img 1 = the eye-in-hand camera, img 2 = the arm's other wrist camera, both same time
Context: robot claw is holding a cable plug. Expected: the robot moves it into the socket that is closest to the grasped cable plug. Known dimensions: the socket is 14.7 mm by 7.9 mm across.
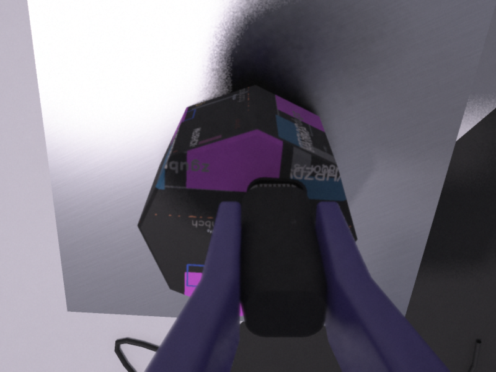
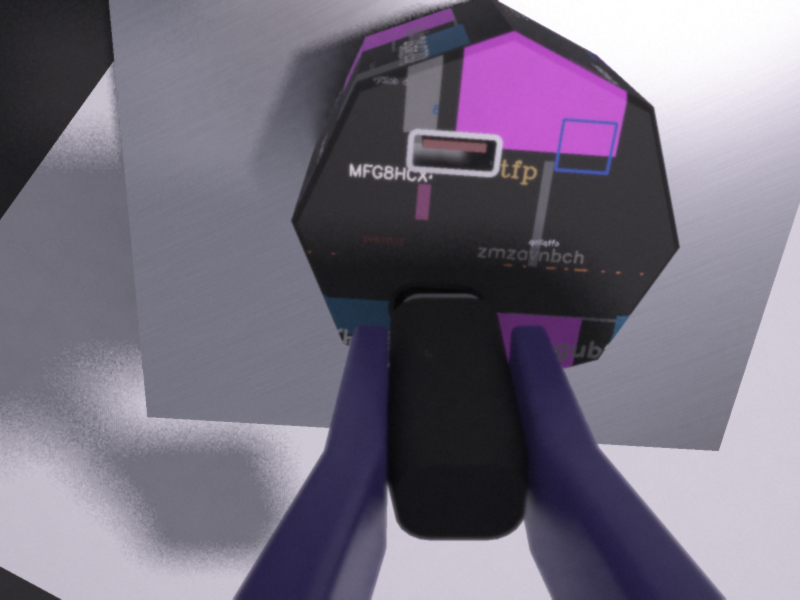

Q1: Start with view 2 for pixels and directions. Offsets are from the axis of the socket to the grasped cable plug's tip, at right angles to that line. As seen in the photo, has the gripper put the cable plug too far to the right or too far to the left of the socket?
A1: It has put it too far to the right.

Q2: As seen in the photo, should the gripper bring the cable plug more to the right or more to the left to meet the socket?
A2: It should bring it more to the left.

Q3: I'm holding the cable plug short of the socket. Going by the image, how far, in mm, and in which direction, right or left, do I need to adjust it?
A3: 0.8 mm, left

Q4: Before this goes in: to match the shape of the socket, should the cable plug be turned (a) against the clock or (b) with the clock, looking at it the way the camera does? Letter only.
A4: b
